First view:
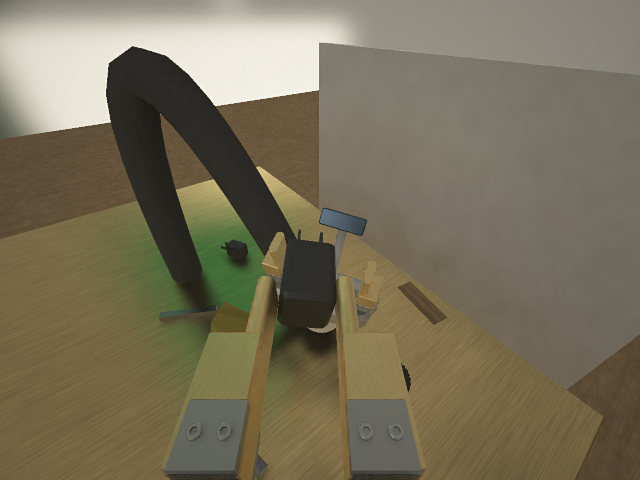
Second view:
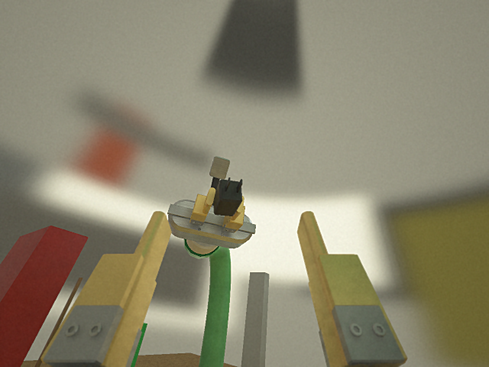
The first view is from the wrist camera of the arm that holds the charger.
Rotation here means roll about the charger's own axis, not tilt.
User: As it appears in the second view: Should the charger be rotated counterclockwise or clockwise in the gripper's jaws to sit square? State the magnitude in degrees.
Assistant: 9.0° clockwise

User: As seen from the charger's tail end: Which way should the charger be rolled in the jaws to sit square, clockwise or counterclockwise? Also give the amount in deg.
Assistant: 9.0° counterclockwise

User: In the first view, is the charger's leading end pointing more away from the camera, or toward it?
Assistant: away

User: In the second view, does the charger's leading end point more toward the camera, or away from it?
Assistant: toward
